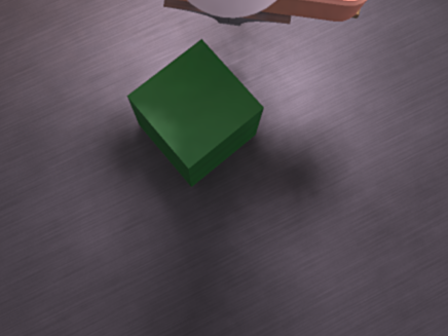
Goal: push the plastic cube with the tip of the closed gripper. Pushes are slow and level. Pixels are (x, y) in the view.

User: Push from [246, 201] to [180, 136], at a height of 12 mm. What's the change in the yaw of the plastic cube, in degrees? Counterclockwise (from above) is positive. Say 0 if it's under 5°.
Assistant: -46
